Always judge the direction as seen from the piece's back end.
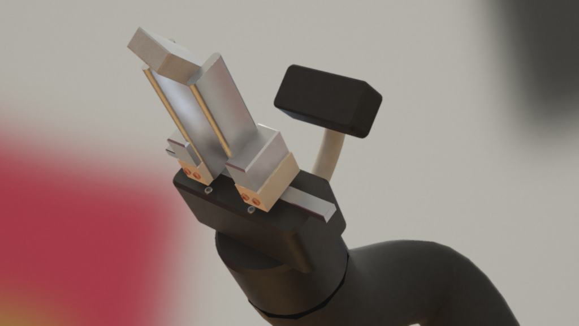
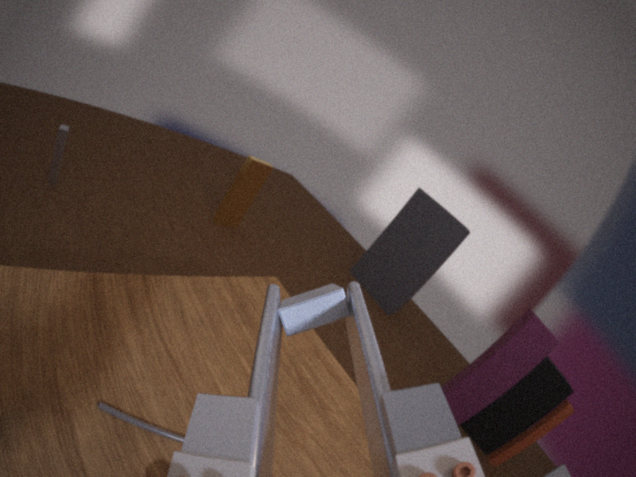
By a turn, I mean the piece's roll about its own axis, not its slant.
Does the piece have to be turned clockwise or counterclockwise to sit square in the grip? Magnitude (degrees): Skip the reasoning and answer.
17° clockwise
